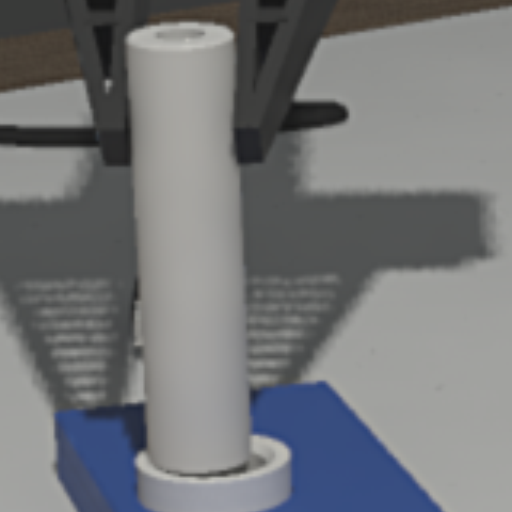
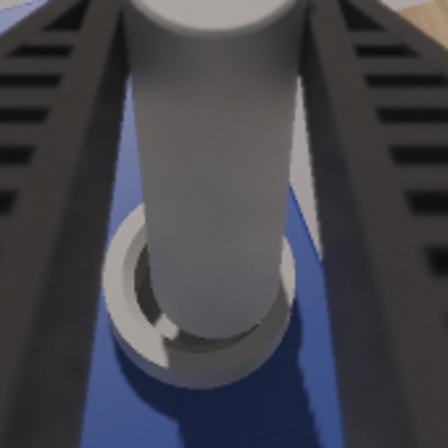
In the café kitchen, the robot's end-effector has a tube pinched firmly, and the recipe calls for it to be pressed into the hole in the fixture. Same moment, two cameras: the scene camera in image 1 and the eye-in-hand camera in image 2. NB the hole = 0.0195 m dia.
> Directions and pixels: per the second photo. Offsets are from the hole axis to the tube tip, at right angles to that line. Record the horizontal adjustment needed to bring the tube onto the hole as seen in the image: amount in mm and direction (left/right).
2 mm left
